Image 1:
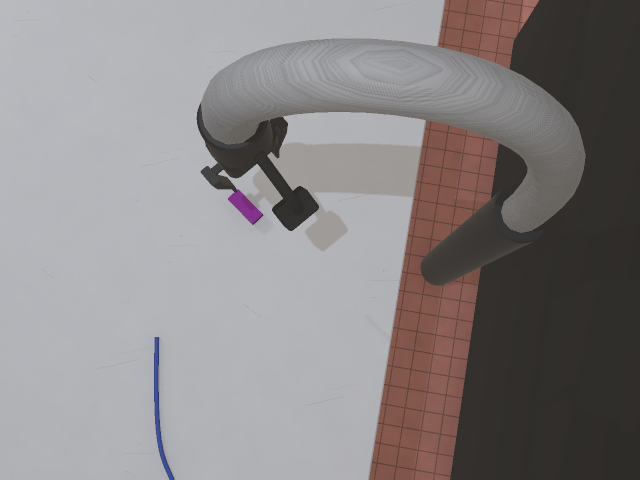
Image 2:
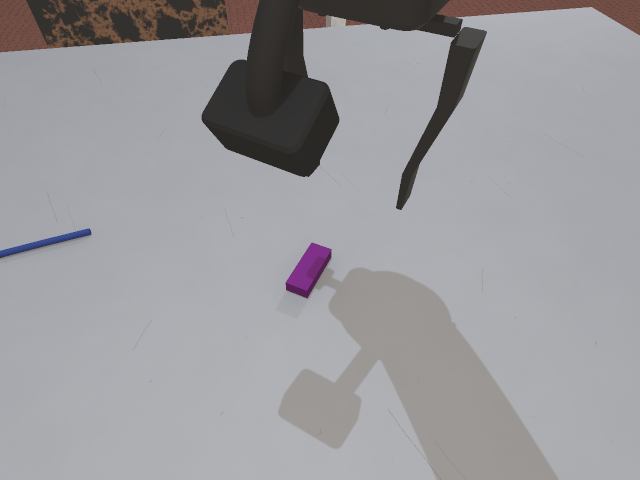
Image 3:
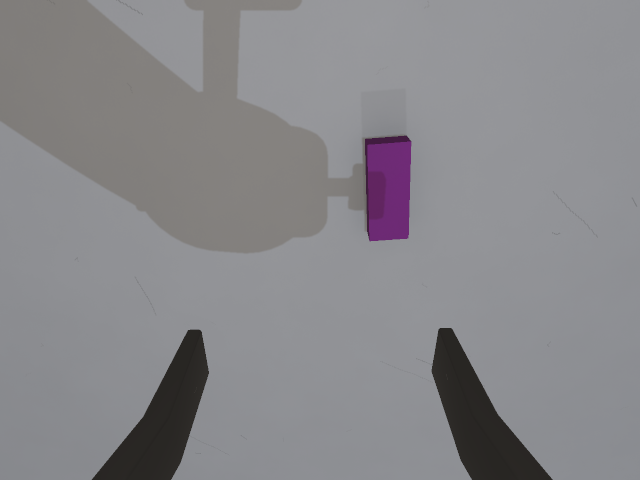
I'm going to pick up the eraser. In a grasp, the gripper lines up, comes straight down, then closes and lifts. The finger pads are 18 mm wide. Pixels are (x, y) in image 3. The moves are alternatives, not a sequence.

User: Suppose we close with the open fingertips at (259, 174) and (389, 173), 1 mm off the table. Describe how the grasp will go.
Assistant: A finger hits the eraser on the way in.

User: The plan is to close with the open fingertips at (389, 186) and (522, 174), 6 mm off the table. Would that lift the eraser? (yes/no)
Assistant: no

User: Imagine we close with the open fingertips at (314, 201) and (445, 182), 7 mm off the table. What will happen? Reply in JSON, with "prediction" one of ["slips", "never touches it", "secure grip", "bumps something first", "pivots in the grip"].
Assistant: {"prediction": "secure grip"}

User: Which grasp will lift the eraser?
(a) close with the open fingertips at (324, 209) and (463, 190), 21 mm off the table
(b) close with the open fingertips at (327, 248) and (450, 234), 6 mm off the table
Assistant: (b)

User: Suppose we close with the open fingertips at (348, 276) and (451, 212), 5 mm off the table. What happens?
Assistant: A finger catches its edge, and pushes it aside.

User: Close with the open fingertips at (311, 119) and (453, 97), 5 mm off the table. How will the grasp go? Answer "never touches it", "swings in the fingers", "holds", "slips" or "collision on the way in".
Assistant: never touches it
